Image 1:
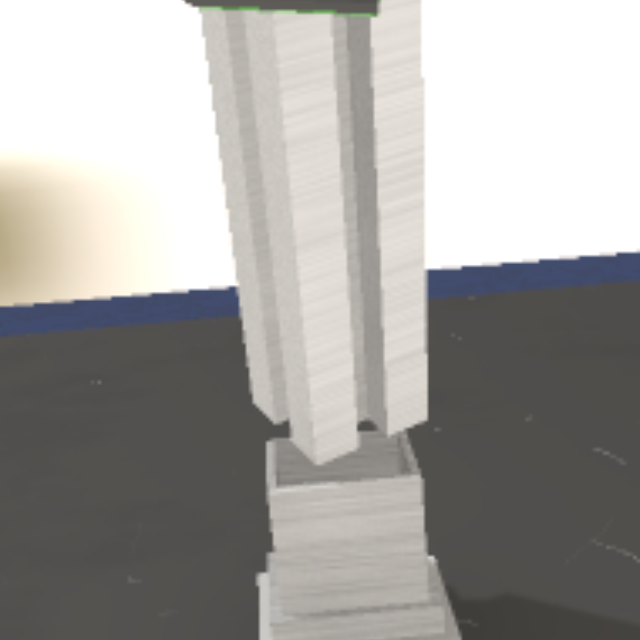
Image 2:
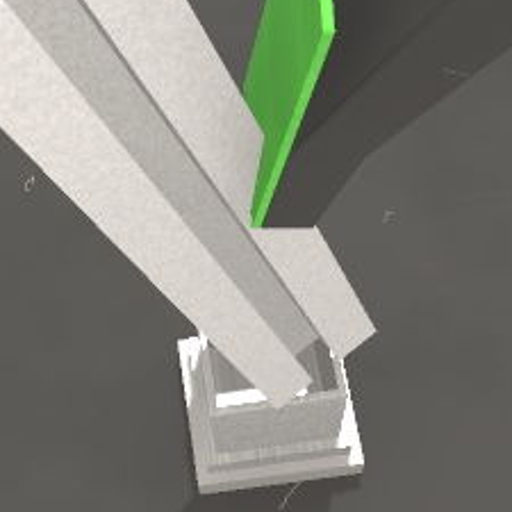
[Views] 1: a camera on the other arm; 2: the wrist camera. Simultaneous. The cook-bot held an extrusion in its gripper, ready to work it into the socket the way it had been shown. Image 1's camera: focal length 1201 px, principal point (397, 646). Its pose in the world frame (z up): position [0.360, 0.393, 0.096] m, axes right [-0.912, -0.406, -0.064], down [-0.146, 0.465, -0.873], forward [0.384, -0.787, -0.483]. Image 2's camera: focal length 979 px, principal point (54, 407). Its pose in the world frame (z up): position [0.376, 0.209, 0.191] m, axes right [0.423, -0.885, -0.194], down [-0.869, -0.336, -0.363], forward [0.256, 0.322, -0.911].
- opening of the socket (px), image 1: (339, 457)
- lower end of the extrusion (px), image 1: (339, 410)
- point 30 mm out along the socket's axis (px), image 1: (321, 260)
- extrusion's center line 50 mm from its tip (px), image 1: (314, 83)
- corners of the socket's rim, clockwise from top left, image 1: (273, 442), (397, 430), (411, 473), (276, 486)
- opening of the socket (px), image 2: (267, 344)
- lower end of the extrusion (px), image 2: (290, 329)
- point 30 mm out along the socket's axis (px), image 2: (268, 258)
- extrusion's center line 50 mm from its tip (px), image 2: (178, 183)
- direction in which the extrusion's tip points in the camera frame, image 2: [0.48, 0.30, 0.82]
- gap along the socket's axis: 6.3 mm
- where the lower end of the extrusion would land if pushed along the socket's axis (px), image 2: (289, 345)
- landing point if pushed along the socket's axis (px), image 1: (342, 448)
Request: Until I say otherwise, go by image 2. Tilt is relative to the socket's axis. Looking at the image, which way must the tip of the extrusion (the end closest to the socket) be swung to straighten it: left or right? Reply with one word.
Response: left
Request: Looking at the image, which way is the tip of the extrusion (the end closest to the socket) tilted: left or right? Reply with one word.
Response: right
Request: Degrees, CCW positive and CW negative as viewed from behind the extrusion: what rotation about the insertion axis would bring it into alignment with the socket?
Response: -26.1°
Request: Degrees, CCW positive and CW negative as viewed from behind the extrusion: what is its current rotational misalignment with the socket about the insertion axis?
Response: 26.1°
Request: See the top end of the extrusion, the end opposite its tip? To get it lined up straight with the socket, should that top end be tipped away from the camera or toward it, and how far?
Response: Away from the camera, 3.5 degrees.
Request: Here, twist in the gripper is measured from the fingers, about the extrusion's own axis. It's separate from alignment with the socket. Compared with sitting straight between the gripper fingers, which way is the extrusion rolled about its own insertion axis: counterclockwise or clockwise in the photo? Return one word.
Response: counterclockwise
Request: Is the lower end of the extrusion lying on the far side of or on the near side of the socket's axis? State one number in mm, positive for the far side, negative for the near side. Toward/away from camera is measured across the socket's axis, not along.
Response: 0.0
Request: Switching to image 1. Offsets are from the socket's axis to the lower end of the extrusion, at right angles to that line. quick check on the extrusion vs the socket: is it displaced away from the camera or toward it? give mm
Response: away from the camera, 3.7 mm
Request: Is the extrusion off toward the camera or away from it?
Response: away
